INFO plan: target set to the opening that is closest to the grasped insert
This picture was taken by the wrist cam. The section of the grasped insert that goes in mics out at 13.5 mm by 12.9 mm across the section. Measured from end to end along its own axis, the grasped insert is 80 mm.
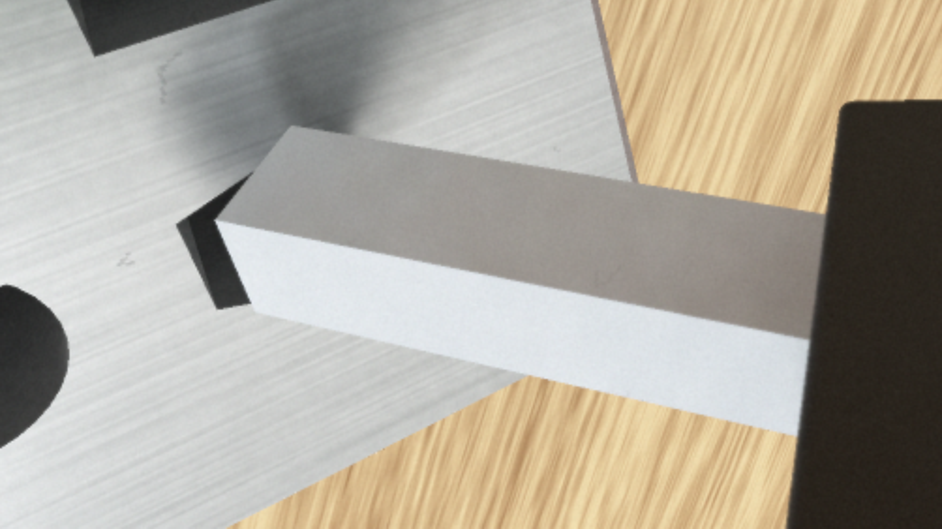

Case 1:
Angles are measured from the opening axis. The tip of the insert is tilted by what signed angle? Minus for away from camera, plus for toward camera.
-3°
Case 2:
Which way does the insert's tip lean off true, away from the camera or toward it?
Away
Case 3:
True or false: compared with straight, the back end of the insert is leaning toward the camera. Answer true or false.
true
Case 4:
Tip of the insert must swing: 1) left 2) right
2
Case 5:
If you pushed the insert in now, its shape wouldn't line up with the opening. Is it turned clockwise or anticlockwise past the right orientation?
It's turned clockwise past it.
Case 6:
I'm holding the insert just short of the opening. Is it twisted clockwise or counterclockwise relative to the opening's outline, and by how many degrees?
Clockwise, 2 degrees.
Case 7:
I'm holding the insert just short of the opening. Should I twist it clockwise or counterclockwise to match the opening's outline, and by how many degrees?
Counterclockwise, 2 degrees.
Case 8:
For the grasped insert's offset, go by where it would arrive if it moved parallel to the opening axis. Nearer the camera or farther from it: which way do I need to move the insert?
Farther from it.
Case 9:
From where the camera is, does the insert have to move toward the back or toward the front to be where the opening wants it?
back
